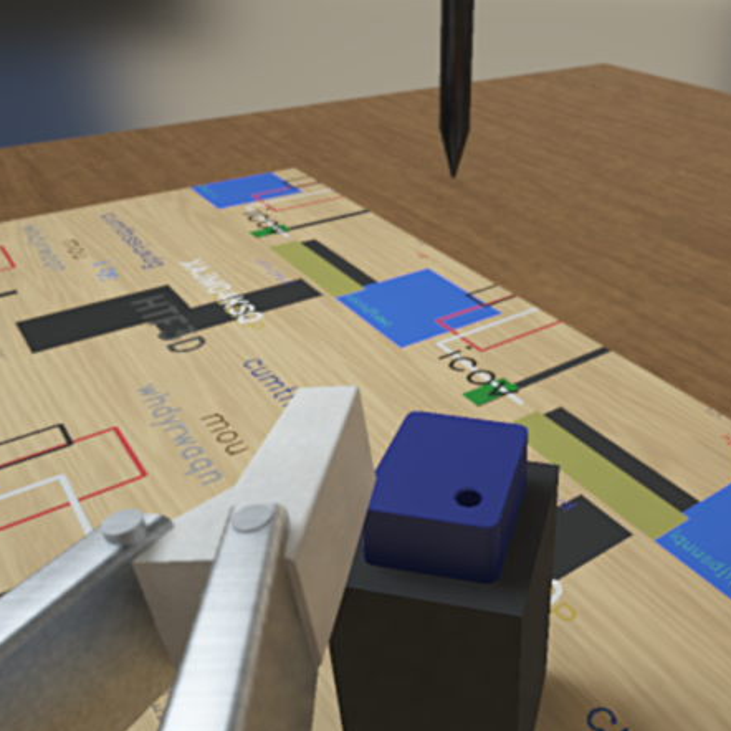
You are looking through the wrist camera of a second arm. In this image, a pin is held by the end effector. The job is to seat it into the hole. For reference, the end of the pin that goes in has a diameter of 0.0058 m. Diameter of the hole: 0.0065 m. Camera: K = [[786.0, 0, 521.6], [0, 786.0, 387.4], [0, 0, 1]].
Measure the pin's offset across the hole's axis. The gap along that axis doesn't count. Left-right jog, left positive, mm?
-2 mm

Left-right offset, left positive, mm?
2 mm
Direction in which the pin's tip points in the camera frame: [-0.06, 0.90, 0.43]
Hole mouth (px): (469, 497)

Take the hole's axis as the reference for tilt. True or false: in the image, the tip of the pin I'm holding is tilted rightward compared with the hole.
False

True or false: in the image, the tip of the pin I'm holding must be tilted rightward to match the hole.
True
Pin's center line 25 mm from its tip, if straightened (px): (449, 33)
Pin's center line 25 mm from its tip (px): (456, 31)
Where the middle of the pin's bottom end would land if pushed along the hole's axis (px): (460, 504)
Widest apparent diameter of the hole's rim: 26 px
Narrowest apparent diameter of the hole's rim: 17 px
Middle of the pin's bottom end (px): (453, 177)

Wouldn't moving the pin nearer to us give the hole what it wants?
No

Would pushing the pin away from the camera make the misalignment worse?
No
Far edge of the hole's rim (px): (468, 488)

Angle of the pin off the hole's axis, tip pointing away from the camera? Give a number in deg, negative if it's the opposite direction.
-7

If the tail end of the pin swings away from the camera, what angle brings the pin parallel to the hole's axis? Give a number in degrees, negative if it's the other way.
-7
